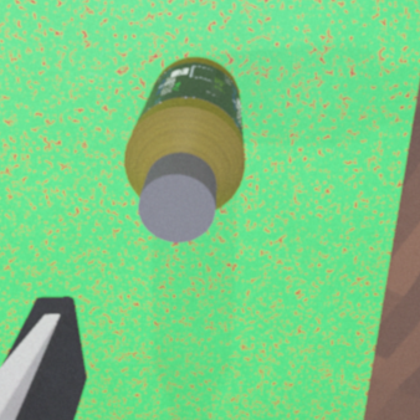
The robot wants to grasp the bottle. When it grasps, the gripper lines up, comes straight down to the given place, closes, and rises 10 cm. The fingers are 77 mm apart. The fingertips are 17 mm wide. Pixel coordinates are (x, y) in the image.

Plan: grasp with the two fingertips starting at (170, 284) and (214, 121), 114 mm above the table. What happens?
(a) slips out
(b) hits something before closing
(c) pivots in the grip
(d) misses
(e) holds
e
